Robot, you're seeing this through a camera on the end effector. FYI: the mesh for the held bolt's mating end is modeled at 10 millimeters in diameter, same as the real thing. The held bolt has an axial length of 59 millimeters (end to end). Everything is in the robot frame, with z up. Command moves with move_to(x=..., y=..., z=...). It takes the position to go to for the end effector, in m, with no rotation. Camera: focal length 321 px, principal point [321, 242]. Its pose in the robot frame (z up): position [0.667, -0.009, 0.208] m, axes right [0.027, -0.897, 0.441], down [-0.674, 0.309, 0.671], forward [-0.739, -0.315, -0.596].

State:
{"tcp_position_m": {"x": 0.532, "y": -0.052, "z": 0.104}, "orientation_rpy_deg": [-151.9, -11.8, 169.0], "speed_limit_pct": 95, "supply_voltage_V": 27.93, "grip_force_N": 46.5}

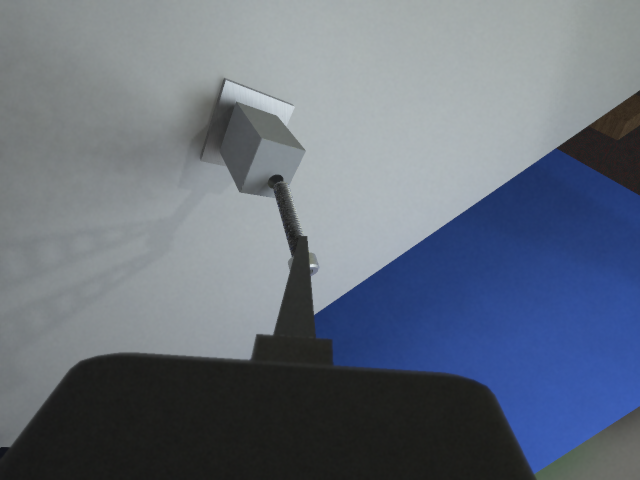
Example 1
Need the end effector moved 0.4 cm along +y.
move_to(x=0.532, y=-0.048, z=0.104)
